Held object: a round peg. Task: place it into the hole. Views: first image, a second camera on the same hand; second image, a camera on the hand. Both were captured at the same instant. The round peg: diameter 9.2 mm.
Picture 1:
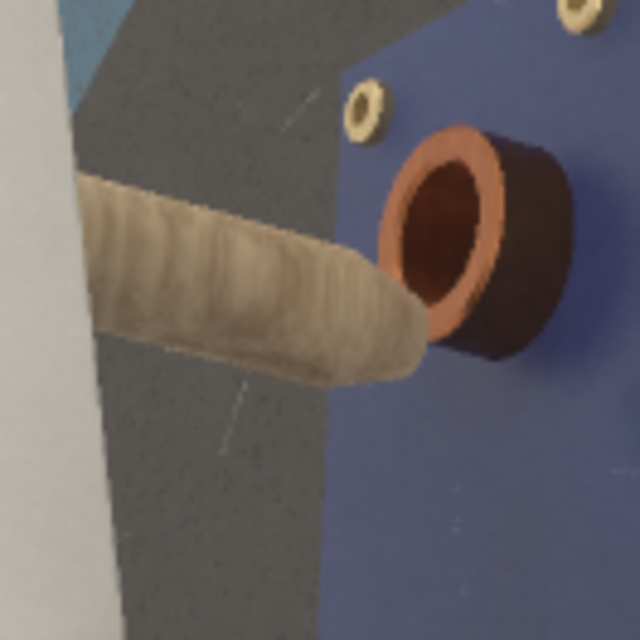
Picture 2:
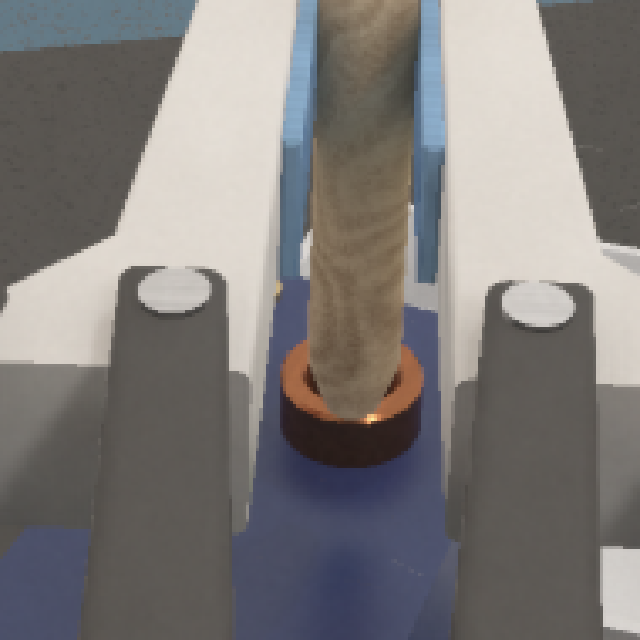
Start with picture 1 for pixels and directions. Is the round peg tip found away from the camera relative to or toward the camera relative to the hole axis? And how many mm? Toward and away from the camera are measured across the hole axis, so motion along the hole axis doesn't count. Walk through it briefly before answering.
Picture 1: tip at (405, 337), hole at (434, 230)
Picture 2: tip at (352, 400), hole at (352, 371)
Let g be the gap along the axis, d the offset away from picture 1's camera, and s the offset downward in picture 1
s ≈ 7.4 mm
In picture 1 it looks 0.1 mm out along the axis: 0.85 g + 0.52 d - 0.01 s = 0.1
In picture 2 it looks 0.1 mm across the axis (right is positive): -0.75 d - 0.66 s = 0.1
Solving: g = 4.3 mm, d = -6.6 mm
Final answer: Toward, 6.6 mm
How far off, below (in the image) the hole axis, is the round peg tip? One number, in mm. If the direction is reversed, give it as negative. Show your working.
Tip at (405, 337), hole at (434, 230)
Gap along the axis ≈ 4.3 mm
Pushed straight in, it lands at (460, 351)
Its miss has a component of 110.1 px down in the image
Scale that way ≈ 14.82 px/mm
Offset = 110.1 / 14.82 = 7.4 mm
Final answer: 7.4
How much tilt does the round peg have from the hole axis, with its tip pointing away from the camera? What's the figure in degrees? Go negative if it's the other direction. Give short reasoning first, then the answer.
If it were straight, the round peg would be seen about 59° from end-on
It's seen about 59° from end-on
Its tail end leans 59 - 59 = 0°
Final answer: 0
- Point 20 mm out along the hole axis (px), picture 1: (183, 158)
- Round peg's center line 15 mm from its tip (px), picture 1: (207, 283)
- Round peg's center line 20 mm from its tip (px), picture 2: (359, 230)
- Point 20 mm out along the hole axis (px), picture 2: (359, 210)
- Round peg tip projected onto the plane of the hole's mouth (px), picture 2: (350, 435)
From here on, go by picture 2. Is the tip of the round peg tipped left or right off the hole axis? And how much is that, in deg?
0°
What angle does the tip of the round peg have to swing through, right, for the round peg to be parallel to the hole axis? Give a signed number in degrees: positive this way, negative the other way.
0
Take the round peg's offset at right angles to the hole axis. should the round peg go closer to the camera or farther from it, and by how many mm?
farther from the camera, 10.0 mm
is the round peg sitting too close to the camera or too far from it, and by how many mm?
too close to the camera, 10.0 mm
